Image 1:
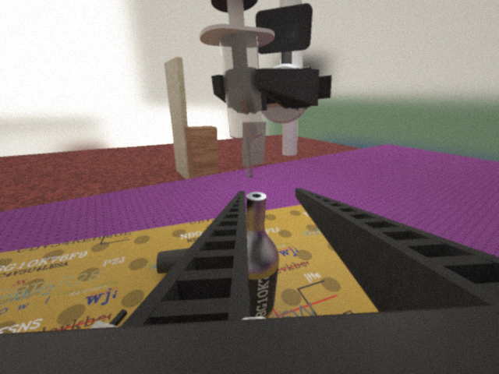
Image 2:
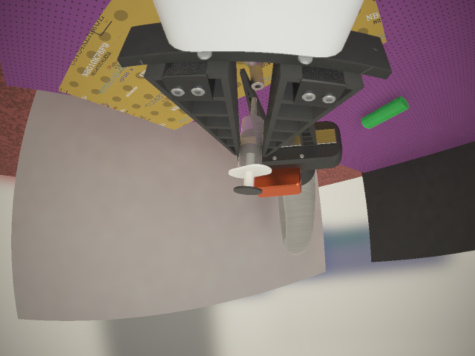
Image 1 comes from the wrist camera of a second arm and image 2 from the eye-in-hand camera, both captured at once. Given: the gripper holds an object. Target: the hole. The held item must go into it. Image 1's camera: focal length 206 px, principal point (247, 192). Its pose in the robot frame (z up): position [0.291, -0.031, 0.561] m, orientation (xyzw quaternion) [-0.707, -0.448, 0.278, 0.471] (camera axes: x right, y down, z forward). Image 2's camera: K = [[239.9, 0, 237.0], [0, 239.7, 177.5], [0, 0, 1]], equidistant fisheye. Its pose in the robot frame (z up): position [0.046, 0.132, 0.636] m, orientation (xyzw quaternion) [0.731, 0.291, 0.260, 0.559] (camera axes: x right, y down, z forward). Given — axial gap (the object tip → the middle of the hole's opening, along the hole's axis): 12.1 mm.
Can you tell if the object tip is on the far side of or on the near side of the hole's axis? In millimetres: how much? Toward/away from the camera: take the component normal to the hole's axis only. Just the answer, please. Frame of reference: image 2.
Far side, 0.9 mm
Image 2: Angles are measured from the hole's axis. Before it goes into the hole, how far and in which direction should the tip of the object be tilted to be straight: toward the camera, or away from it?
4° toward the camera
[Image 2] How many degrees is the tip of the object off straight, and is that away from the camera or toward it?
4°, away from the camera
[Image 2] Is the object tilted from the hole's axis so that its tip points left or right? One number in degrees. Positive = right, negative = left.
7
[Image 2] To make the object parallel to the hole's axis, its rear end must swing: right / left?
Right
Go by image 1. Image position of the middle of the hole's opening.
(256, 195)
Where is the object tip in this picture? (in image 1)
(250, 176)
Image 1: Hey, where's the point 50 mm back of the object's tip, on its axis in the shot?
(241, 80)
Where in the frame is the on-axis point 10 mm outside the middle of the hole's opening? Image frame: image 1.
(257, 180)
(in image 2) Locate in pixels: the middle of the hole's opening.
(257, 86)
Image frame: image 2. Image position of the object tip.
(254, 98)
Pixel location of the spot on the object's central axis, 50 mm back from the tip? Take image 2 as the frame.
(250, 149)
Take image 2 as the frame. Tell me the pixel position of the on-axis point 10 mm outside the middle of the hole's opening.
(258, 95)
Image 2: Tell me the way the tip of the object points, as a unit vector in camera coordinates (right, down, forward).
[0.08, -0.95, 0.29]
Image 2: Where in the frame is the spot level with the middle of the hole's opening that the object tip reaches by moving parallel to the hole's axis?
(253, 87)
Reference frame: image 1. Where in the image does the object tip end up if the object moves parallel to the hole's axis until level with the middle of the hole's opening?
(249, 195)
